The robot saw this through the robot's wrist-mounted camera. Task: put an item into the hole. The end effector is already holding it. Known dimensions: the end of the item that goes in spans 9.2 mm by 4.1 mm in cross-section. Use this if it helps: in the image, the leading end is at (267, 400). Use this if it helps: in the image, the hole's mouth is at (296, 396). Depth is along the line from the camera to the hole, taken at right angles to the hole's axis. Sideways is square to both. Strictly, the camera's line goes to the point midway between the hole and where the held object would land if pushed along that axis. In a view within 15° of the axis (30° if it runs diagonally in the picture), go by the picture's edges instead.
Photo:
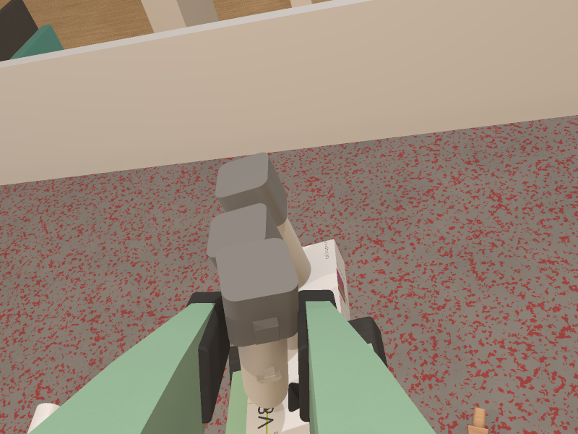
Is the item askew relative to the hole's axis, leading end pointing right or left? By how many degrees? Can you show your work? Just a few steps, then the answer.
Leading end at (267, 400)
50 mm back along its center line: (259, 308)
If it were straight, that would be at (203, 315)
The difference has a component of 49.7 px right
At about 3.61 px/mm, that's 49.7 / 3.61 = 13.8 mm
Its back end leans asin(13.8 / 50) = 16° that way, so its leading end points left
Answer: Left, 16°

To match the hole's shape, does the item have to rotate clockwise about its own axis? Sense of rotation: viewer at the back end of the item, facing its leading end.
Yes

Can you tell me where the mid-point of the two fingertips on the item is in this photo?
(263, 320)

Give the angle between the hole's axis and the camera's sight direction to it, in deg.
35°

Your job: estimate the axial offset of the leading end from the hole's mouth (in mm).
1.6 mm

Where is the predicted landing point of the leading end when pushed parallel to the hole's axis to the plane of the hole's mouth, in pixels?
(269, 402)
